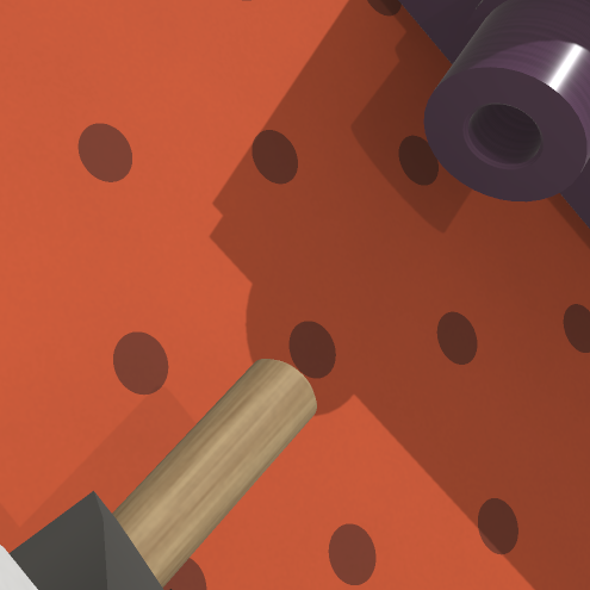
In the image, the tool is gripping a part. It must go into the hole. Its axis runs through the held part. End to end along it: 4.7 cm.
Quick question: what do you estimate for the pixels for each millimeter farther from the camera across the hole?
5.7
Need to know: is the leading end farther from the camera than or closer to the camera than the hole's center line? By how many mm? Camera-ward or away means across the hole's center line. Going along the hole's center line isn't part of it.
4.4 mm closer
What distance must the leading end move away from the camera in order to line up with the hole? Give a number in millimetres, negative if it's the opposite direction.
4.4
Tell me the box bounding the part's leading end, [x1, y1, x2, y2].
[262, 360, 314, 408]
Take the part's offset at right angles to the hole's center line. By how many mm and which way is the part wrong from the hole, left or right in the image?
5.2 mm left
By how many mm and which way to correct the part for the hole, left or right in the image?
5.2 mm right
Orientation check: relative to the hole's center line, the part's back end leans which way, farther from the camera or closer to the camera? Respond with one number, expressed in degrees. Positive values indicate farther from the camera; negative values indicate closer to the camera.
-0.4
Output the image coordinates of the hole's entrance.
(502, 137)
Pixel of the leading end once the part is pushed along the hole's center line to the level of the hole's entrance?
(482, 96)
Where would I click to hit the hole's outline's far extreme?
(486, 160)
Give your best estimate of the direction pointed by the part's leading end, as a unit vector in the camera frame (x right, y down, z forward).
[0.65, -0.60, 0.46]
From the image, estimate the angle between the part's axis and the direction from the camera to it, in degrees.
57.1
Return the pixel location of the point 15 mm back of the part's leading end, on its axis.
(207, 472)
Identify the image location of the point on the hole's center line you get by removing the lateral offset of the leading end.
(315, 426)
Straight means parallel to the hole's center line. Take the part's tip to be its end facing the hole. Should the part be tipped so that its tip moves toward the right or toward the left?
Its tip should move toward the left.
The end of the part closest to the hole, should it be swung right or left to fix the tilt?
It should be swung left.
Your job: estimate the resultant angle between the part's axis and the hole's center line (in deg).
6.8
